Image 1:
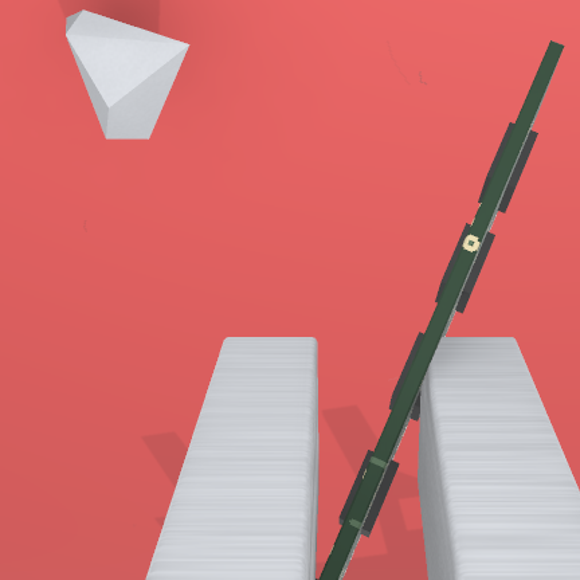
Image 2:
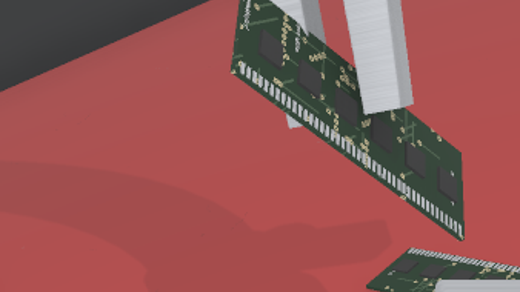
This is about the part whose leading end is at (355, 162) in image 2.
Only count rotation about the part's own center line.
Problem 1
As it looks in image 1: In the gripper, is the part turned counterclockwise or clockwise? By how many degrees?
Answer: 24 degrees clockwise
